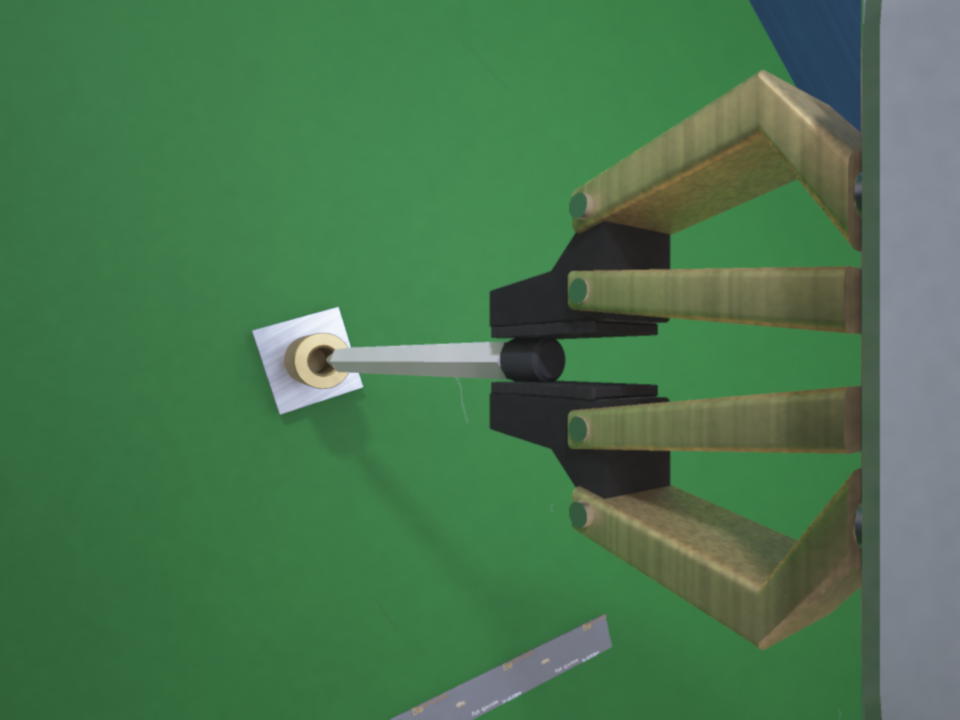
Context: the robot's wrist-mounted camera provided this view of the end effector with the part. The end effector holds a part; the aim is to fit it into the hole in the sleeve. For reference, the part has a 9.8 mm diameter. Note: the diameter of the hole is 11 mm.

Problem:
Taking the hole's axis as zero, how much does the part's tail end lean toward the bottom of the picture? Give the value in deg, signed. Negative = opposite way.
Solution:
-0.4
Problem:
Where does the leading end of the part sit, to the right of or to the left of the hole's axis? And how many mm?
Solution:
left, 0.3 mm
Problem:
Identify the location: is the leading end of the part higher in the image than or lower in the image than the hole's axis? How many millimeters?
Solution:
higher, 0.4 mm
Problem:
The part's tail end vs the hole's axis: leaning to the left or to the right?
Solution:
right
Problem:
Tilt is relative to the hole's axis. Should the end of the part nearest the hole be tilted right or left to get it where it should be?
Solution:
right
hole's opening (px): [323, 360]
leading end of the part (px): [326, 359]
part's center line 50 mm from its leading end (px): [385, 359]
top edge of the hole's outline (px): [323, 347]
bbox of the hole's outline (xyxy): [309, 347, 337, 374]
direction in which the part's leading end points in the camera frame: [-0.59, 0.00, 0.81]
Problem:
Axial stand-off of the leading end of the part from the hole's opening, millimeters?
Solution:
Can't tell exactly from nearly end-on: roughly 0 to 23 mm. A side view would help.
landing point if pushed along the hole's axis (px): [322, 359]
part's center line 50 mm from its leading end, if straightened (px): [351, 361]
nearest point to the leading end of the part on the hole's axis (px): [327, 361]
